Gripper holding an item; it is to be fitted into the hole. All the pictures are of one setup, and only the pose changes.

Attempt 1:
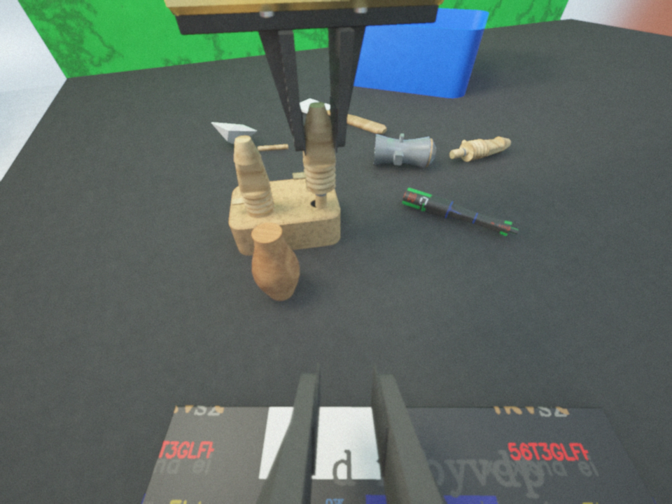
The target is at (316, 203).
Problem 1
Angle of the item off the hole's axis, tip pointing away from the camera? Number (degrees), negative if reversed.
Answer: 0
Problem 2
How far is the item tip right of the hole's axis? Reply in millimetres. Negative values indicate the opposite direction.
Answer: 2.7

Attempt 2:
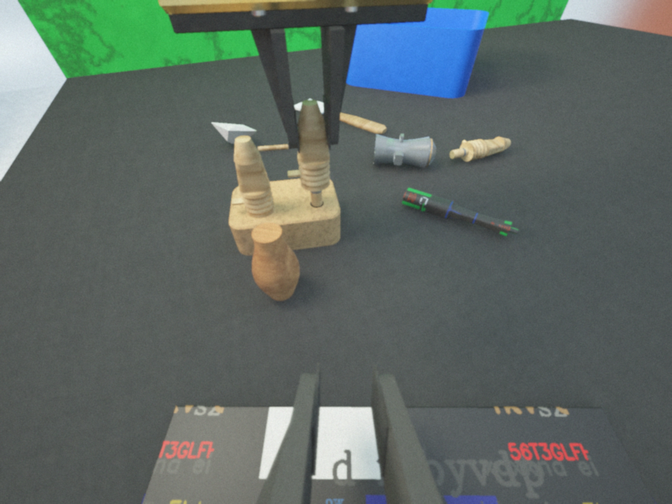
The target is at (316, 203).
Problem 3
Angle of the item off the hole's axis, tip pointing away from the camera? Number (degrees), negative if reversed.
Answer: 0
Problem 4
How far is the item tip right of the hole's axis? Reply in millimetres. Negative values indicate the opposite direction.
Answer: 0.0

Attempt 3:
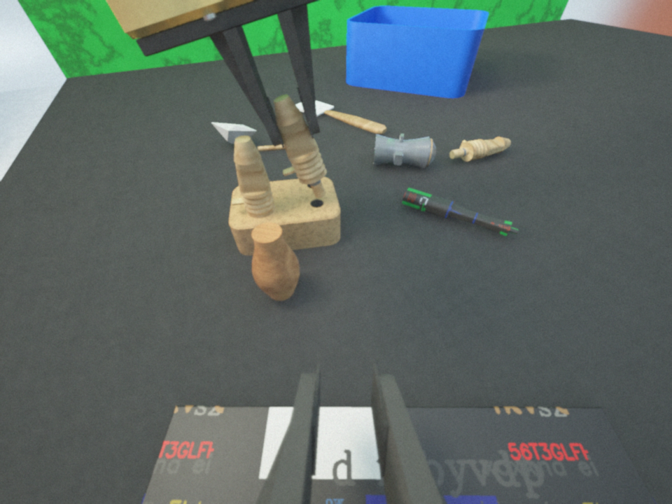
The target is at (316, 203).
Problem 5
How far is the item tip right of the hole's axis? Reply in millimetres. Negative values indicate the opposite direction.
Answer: 2.6

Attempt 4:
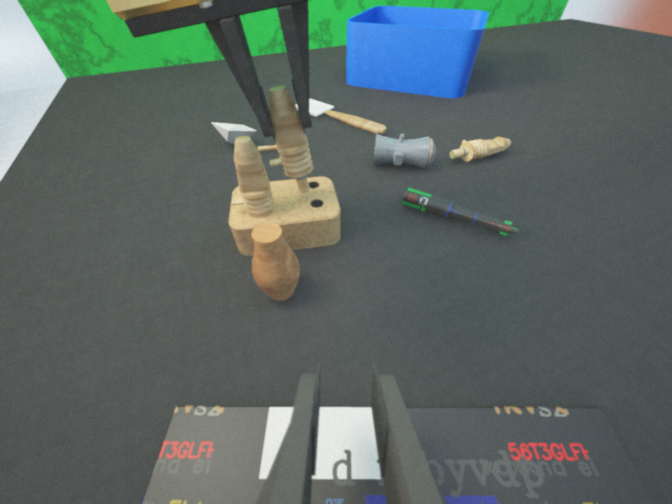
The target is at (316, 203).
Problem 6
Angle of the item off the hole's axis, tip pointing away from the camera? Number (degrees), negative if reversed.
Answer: 0
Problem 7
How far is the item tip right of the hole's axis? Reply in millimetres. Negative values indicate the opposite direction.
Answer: -7.2

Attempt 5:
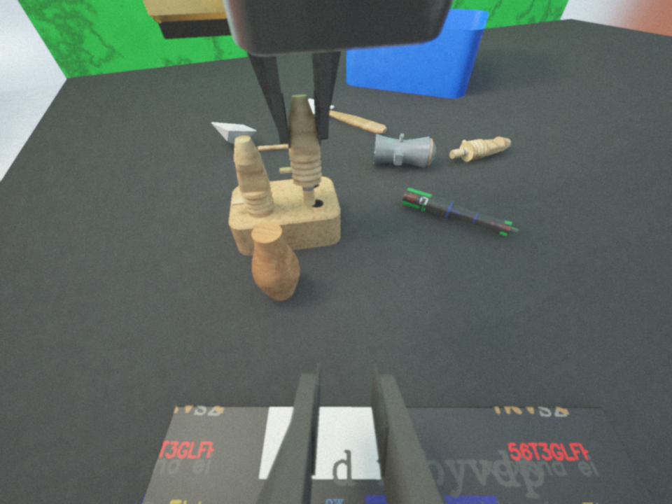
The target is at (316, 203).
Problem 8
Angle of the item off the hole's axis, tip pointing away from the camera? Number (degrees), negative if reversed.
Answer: -11
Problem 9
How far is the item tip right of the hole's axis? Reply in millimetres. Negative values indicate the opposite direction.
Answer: -4.6
